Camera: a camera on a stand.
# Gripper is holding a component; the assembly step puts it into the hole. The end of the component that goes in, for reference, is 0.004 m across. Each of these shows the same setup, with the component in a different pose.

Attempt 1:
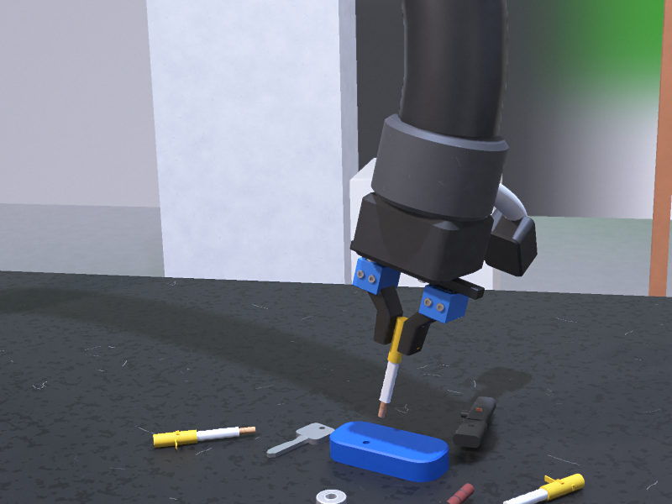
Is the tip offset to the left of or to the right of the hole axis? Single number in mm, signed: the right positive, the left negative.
9.1

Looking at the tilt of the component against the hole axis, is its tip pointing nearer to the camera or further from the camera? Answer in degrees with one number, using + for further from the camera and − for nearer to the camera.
2

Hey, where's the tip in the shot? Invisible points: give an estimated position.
(381, 416)

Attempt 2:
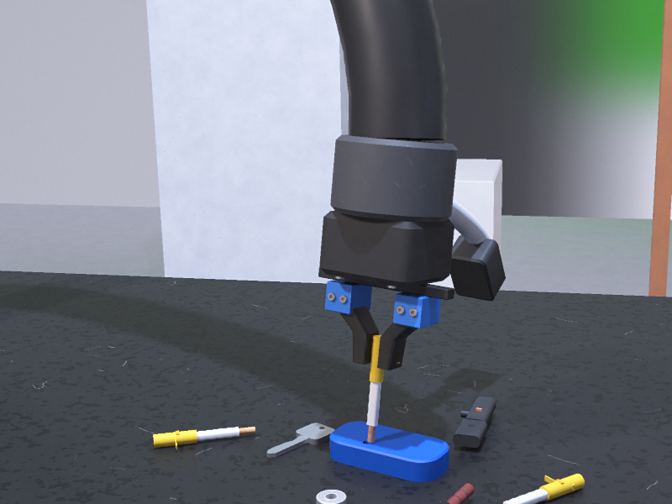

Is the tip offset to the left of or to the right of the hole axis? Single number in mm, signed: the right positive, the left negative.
2.7

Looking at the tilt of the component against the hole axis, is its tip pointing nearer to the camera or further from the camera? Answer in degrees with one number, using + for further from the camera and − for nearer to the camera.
-8

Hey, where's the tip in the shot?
(370, 441)

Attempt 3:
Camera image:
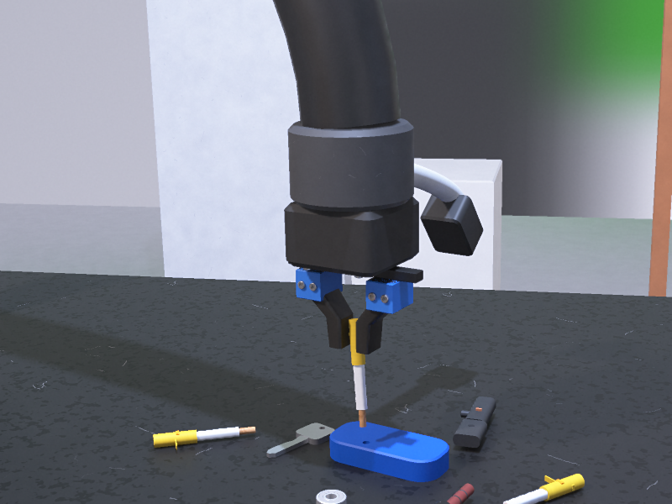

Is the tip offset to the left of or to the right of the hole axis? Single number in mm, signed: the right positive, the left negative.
-1.6

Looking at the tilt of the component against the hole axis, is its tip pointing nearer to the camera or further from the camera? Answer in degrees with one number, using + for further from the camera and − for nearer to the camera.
-12

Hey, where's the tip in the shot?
(363, 426)

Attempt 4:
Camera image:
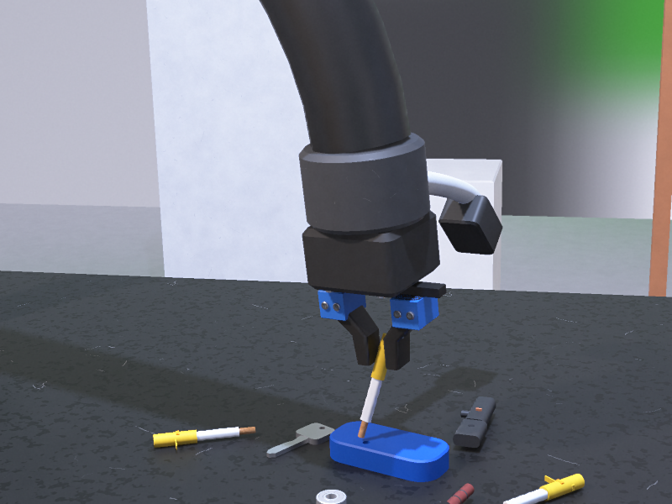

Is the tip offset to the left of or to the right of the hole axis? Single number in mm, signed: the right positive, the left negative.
-3.1

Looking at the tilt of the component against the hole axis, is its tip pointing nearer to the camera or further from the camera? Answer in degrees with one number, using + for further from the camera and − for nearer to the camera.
-9

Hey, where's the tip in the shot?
(360, 436)

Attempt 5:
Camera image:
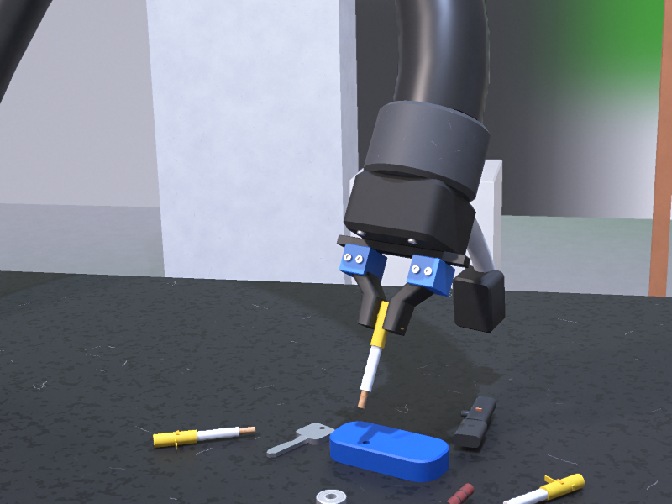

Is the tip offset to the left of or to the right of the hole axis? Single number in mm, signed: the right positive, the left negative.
-2.7

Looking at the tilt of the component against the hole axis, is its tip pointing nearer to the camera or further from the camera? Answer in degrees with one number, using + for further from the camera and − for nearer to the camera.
-24

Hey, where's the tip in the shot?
(360, 407)

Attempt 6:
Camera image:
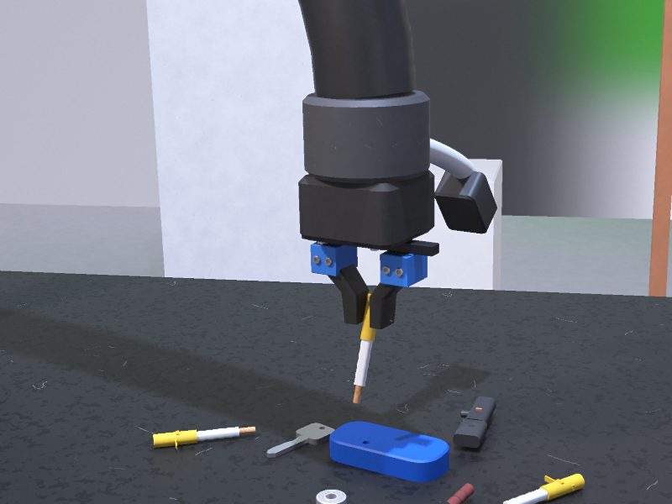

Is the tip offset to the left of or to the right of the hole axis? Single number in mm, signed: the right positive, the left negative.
-5.2

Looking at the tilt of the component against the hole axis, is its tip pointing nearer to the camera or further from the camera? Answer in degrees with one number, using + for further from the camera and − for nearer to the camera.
-17

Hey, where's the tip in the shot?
(356, 402)

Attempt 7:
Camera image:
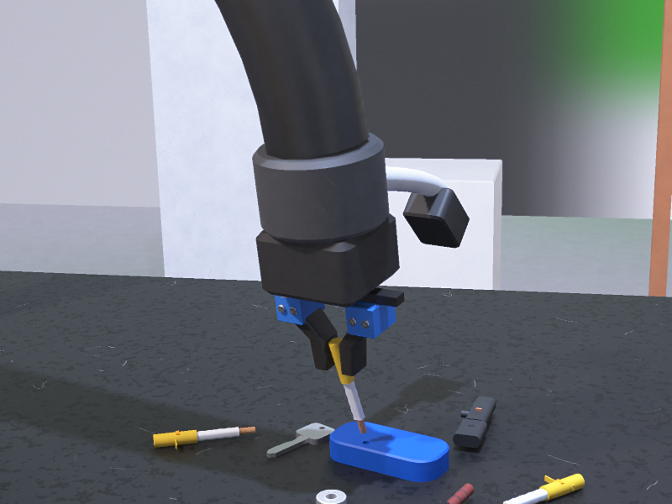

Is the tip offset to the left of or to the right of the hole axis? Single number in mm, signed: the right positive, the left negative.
-1.3

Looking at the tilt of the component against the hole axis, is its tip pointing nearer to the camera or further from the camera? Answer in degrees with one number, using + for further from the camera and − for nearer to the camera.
10

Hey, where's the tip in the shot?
(363, 431)

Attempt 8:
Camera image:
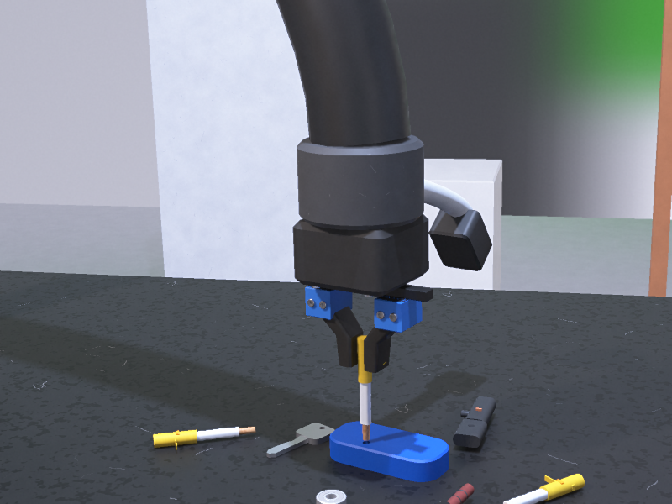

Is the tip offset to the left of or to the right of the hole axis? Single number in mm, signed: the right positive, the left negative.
0.0

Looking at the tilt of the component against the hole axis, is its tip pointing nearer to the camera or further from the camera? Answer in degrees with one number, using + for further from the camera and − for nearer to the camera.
0

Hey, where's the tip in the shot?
(366, 439)
